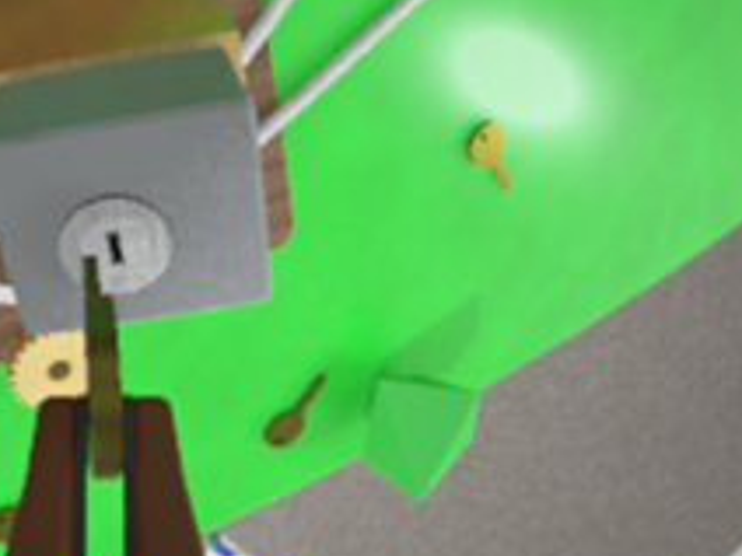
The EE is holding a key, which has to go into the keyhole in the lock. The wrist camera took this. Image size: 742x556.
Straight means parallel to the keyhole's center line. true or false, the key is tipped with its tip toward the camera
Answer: false
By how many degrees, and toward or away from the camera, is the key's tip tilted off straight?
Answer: 9 degrees, away from the camera.
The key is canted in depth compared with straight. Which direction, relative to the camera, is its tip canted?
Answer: Away from the camera
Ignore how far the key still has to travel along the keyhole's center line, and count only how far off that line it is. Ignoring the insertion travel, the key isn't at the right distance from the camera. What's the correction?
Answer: Move it farther from the camera.
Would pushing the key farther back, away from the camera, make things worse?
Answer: No
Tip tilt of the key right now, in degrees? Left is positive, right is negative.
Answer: +3°
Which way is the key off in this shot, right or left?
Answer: It's off to the left.
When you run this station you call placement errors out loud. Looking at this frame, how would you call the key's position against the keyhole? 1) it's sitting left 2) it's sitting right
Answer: 1
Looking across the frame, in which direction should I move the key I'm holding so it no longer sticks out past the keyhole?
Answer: To the right.
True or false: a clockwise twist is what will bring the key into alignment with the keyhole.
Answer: False
